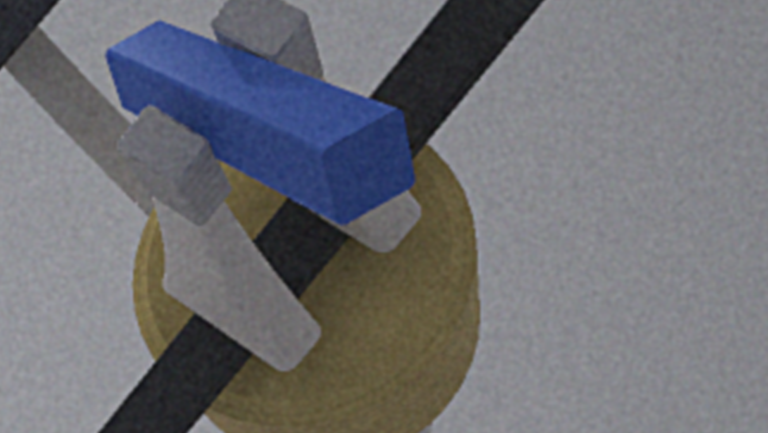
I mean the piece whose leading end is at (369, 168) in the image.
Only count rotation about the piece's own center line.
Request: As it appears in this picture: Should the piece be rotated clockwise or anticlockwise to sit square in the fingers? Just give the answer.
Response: Anticlockwise

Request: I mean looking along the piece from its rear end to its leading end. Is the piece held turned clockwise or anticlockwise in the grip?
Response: Anticlockwise

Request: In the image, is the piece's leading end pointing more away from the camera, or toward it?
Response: Toward
